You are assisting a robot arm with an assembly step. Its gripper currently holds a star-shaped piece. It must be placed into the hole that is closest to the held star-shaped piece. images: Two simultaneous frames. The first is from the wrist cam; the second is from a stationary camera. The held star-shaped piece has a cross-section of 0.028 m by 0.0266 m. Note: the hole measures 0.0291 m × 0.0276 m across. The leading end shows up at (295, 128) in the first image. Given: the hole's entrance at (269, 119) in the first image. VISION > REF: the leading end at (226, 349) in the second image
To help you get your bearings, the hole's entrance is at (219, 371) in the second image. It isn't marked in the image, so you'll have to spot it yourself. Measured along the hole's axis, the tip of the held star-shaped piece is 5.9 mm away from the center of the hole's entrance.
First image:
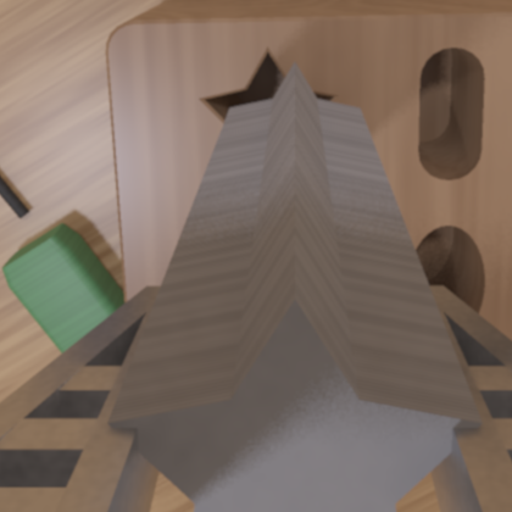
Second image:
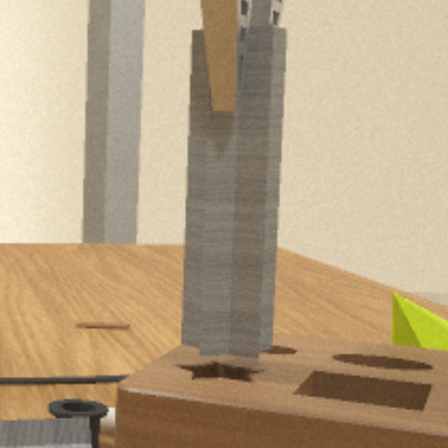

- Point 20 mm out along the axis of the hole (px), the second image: (222, 307)

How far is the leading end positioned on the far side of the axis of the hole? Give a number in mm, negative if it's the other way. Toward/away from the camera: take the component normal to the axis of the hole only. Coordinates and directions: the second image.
5.3
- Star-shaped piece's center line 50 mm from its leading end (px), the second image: (233, 190)

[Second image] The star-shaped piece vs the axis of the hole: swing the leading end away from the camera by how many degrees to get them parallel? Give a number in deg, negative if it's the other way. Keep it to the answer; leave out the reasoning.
-1

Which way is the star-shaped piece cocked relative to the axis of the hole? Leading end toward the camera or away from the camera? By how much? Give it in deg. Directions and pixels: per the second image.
Away, 1 degree
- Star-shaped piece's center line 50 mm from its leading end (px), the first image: (295, 220)
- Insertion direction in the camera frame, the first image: [-0.02, -0.21, 0.98]
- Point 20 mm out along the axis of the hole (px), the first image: (267, 145)
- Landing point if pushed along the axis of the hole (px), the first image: (294, 121)
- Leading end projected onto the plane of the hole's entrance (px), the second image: (226, 367)

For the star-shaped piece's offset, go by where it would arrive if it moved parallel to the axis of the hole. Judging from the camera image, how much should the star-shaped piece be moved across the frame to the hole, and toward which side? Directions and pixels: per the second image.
1.9 mm toward the left
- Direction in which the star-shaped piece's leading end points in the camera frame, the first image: [0.00, -0.21, 0.98]

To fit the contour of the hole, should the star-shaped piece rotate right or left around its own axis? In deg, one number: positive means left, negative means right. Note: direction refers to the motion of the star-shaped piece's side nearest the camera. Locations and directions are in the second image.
-1
